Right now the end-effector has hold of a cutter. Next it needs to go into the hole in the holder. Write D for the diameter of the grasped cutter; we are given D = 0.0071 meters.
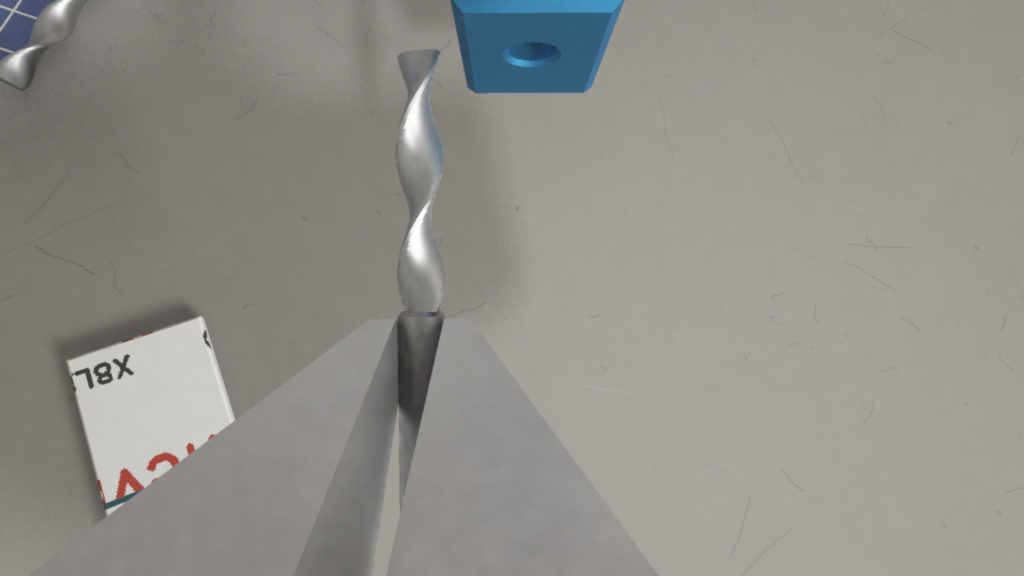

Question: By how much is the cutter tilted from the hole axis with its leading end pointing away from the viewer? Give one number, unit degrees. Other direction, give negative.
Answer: -2
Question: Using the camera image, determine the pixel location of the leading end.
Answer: (418, 54)
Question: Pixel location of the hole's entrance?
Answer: (531, 55)
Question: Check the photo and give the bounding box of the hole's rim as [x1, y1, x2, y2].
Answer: [507, 44, 556, 65]
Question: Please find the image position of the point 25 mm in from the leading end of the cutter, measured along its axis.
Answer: (420, 222)
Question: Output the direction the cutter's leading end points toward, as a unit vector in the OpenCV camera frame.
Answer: [-0.01, -1.00, -0.01]
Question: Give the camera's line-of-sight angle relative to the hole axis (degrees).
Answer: 67
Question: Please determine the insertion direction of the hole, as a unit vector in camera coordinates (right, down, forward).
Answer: [0.00, -1.00, 0.02]
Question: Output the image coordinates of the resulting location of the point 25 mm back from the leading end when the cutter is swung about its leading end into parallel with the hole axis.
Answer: (418, 221)
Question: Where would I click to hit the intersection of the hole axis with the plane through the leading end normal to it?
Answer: (531, 56)
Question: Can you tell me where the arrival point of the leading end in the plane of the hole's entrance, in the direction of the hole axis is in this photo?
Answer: (418, 52)
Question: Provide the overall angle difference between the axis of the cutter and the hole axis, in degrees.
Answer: 2
